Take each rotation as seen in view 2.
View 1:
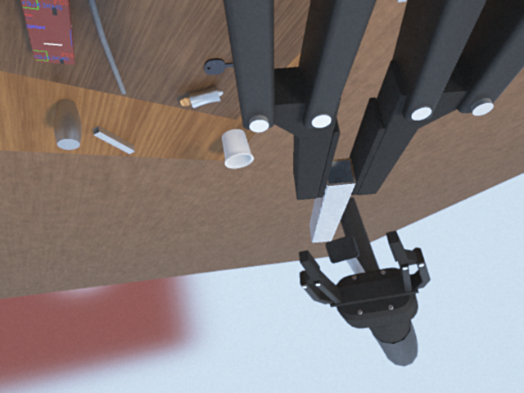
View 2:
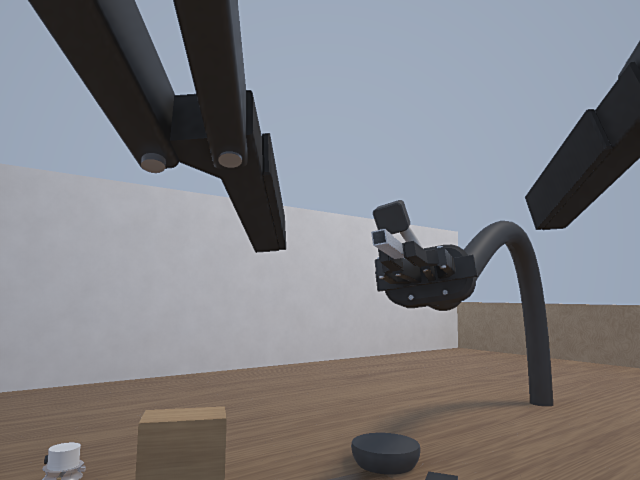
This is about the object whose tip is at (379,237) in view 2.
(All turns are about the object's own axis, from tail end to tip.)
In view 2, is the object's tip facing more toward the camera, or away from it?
toward
